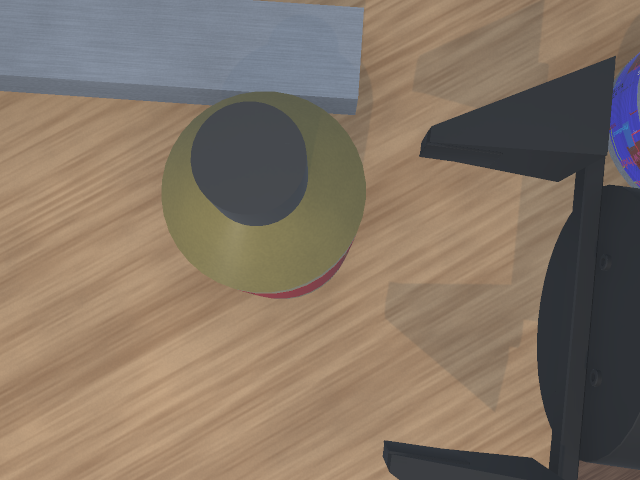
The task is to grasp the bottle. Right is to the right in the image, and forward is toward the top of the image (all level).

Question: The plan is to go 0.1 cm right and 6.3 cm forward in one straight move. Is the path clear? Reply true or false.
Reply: true
